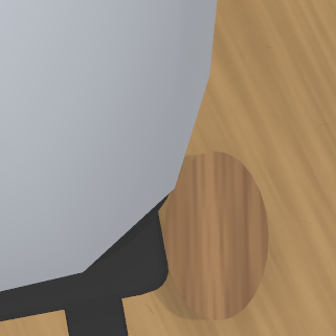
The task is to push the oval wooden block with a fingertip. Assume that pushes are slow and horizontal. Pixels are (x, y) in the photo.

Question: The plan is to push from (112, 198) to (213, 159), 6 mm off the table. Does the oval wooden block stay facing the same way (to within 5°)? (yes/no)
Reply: no
